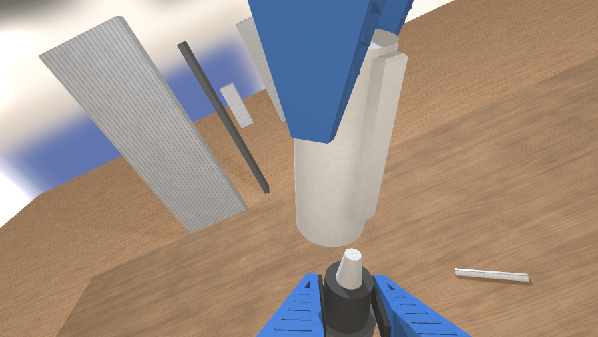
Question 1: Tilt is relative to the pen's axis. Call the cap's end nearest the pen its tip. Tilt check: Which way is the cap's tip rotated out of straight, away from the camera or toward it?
The tip is rotated 10° away from the camera.

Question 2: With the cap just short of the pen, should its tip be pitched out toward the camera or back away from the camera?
Out toward the camera

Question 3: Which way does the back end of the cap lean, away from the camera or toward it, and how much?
Toward the camera, 10 degrees.

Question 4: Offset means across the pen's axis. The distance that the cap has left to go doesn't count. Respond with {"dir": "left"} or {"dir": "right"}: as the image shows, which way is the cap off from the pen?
{"dir": "left"}
